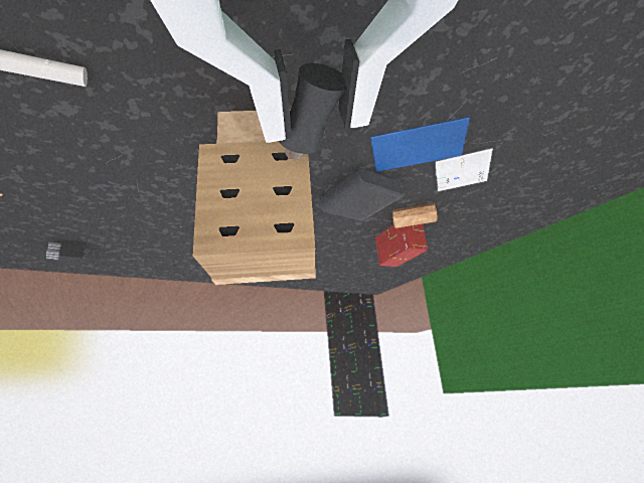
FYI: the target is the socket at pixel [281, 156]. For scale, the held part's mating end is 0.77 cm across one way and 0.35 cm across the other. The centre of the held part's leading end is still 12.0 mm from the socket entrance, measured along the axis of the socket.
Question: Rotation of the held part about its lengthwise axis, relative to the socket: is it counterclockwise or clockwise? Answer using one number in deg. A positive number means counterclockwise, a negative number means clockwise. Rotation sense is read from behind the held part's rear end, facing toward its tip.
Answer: 1
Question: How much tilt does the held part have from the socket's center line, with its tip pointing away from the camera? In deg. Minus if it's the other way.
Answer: -5
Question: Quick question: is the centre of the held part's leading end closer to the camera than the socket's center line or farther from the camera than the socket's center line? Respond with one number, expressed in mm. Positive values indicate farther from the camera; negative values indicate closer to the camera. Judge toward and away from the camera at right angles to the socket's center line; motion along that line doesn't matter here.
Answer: -9
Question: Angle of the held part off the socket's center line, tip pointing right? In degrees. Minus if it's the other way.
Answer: -18
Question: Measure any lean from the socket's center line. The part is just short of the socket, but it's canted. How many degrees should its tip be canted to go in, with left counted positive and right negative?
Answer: -18°
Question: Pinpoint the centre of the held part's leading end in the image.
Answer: (293, 156)
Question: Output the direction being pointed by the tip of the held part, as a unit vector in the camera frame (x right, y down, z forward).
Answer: [-0.32, 0.47, 0.82]
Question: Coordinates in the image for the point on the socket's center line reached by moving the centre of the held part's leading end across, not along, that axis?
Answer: (279, 140)
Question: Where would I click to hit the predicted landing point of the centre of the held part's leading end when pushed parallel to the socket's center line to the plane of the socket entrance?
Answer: (294, 172)
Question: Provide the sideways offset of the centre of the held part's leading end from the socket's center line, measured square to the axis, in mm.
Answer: 10 mm
